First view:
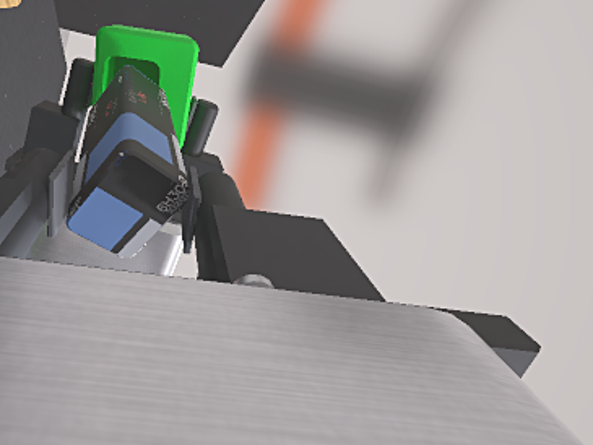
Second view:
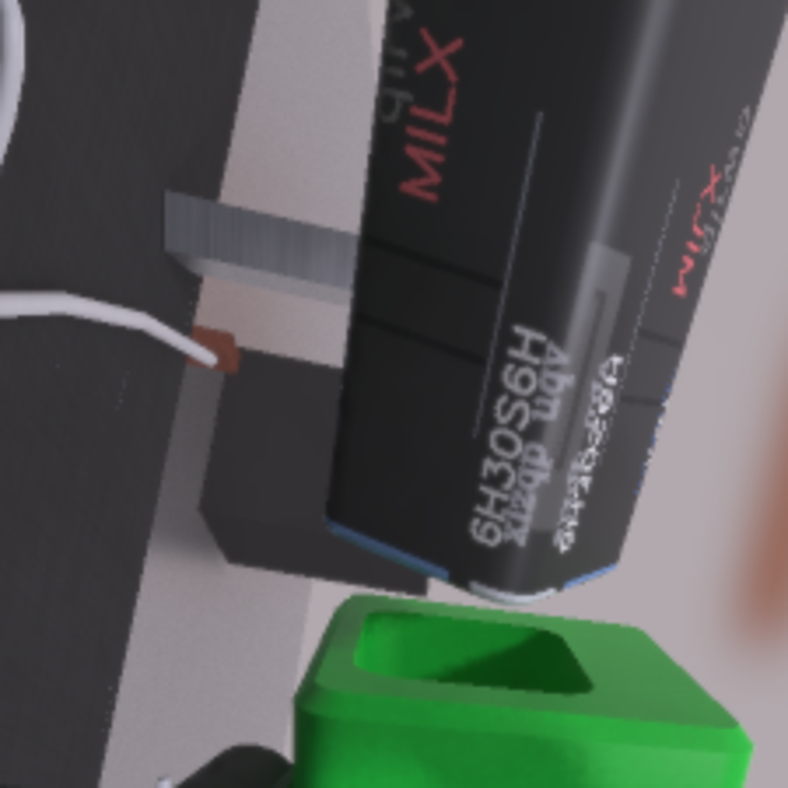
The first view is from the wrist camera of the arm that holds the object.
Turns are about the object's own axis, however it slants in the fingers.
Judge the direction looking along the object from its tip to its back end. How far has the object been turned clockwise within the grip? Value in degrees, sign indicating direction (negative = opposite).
-31

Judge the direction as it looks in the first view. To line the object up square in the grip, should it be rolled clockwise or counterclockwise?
counterclockwise
